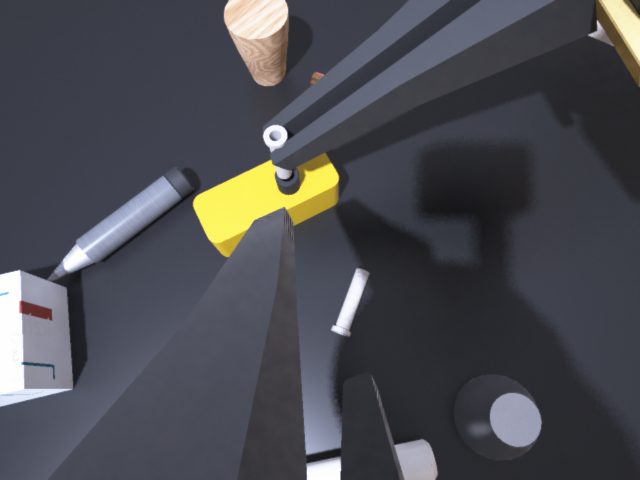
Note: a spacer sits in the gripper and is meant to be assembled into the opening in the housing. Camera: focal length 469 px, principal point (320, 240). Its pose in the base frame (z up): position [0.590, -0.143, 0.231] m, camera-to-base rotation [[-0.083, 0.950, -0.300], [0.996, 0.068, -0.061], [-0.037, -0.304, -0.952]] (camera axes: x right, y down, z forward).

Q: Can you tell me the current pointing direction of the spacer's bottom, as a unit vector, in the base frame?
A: [0.00, 0.00, -1.00]
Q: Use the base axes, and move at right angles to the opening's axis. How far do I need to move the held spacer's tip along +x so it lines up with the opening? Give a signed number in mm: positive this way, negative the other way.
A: 0
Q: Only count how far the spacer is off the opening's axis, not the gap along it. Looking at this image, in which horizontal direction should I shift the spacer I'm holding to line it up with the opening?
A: To the right.
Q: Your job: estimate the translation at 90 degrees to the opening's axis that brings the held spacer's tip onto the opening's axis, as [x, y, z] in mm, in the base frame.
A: [0.3, 0.9, 0.0]
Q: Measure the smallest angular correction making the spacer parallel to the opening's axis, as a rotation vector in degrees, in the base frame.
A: [0, 0, 0]
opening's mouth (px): (286, 174)
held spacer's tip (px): (284, 172)
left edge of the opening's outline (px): (279, 176)
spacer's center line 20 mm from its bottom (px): (279, 151)
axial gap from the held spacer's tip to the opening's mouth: 2 mm
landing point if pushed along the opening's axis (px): (284, 173)
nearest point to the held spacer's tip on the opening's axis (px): (286, 172)
